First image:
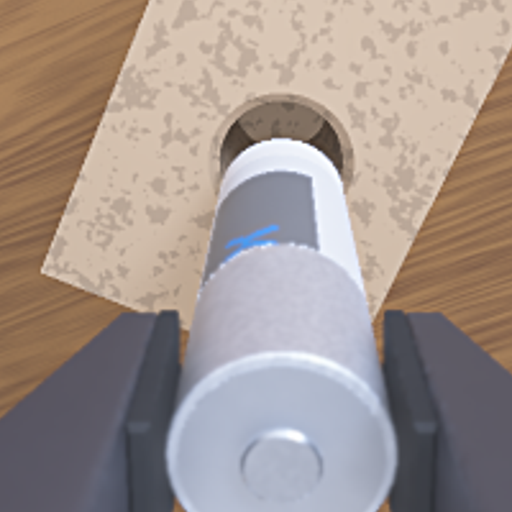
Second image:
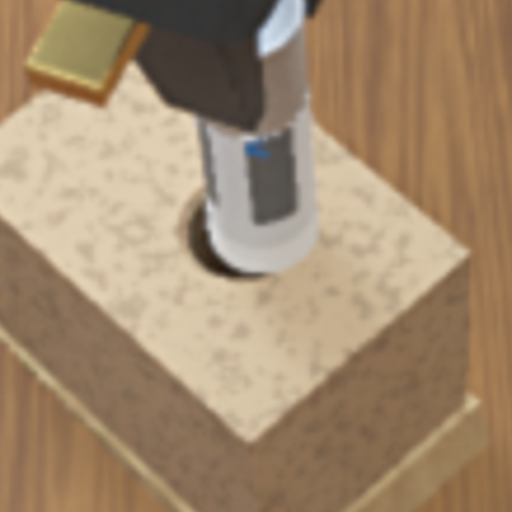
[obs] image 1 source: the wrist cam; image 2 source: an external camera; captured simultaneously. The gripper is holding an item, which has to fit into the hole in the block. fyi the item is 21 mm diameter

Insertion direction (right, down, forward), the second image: [0.06, 0.56, 0.82]
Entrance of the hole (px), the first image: (281, 164)
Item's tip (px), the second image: (264, 228)
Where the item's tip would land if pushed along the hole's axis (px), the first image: (281, 192)
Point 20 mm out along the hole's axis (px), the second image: (234, 170)
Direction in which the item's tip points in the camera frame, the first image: [0.00, -0.23, 0.97]
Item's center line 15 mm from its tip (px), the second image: (260, 184)
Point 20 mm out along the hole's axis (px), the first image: (281, 204)
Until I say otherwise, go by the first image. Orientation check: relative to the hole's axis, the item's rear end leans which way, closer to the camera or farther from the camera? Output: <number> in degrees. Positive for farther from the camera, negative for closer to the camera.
0
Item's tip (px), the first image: (281, 197)
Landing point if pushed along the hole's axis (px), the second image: (265, 235)
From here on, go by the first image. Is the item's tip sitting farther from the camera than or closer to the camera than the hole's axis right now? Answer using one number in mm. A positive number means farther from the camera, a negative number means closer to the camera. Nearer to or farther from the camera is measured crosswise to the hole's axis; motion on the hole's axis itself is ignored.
5.1
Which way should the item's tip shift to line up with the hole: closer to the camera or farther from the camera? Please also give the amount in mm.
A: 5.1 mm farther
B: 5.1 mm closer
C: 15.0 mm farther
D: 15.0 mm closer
B
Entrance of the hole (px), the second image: (241, 227)
